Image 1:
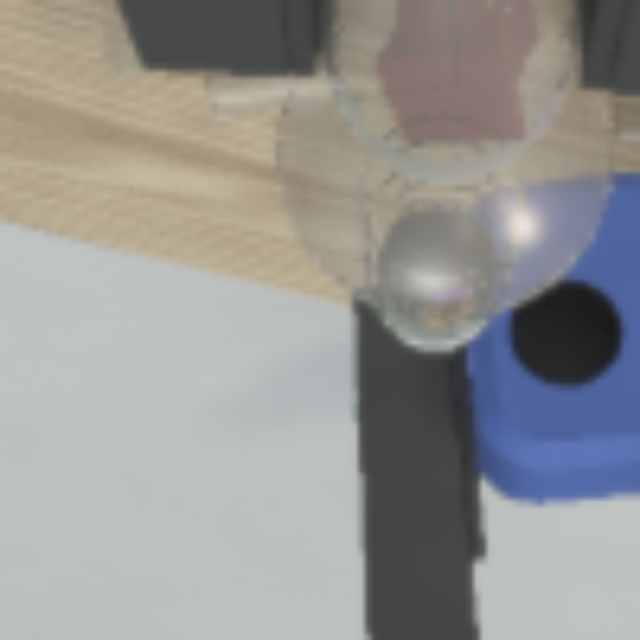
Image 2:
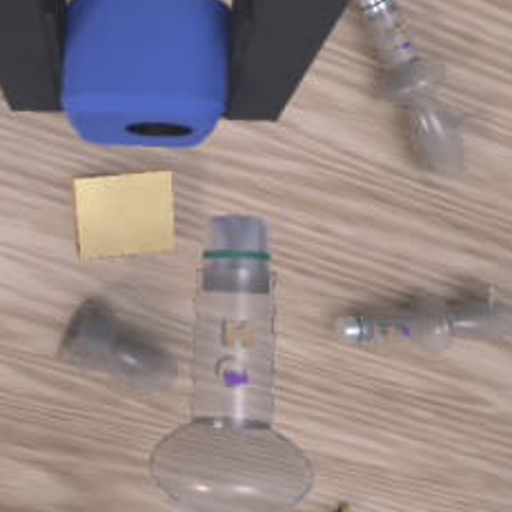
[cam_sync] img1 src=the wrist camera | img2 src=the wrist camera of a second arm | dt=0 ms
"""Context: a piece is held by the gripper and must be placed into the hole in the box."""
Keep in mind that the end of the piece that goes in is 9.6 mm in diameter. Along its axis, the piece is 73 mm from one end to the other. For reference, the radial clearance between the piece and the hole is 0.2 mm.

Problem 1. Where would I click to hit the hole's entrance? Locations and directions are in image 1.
[565, 332]
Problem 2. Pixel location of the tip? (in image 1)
[435, 300]
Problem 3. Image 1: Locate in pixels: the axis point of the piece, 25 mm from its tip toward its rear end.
[441, 206]
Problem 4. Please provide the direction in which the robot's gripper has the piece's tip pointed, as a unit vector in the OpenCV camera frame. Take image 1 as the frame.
[0.04, 0.21, 0.98]
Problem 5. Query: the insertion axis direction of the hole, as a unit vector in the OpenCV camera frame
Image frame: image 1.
[0.03, 0.26, 0.97]
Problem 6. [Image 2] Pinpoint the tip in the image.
[237, 218]
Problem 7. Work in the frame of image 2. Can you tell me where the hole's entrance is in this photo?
[158, 130]
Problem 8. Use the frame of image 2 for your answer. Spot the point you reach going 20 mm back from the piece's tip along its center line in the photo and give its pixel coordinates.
[233, 356]
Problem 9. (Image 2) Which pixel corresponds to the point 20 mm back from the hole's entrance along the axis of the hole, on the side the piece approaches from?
[151, 264]
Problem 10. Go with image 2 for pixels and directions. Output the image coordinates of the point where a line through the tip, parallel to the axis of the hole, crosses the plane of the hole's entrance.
[241, 133]
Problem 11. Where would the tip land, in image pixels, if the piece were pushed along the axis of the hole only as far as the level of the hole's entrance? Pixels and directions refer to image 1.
[433, 344]
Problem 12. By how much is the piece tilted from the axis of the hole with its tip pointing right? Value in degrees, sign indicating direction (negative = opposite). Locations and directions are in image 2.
-1
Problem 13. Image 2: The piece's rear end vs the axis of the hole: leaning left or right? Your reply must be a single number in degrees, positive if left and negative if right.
-1
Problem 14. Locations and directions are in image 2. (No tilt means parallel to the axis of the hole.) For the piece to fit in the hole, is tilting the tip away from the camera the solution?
No
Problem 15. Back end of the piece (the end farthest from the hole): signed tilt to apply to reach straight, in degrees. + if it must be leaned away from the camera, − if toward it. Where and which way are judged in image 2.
3°
